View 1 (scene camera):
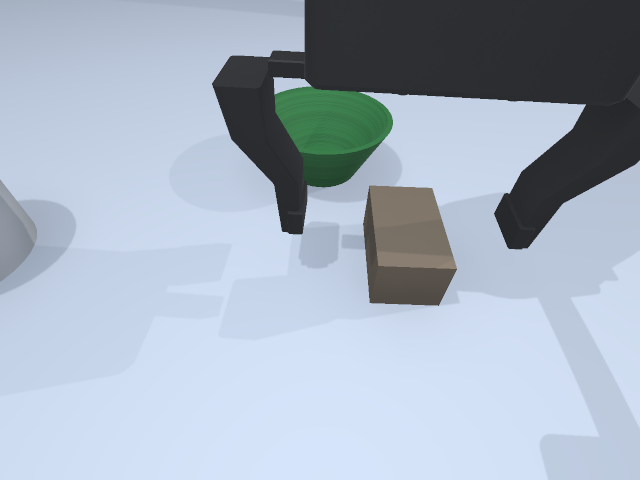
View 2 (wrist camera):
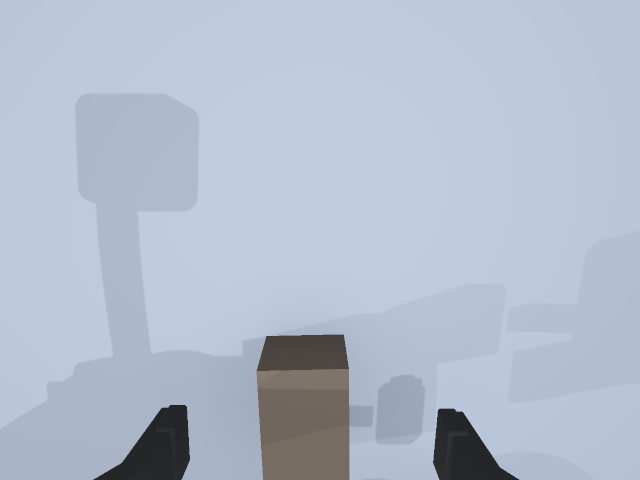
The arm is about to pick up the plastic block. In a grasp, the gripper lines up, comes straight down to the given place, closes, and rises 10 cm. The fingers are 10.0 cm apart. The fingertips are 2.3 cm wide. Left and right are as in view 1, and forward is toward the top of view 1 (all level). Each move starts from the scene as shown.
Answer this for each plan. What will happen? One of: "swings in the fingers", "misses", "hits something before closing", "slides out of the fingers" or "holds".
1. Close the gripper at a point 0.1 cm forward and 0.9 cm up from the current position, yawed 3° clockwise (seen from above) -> misses
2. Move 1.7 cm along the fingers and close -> holds
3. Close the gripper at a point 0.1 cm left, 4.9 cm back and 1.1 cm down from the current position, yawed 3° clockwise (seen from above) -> misses
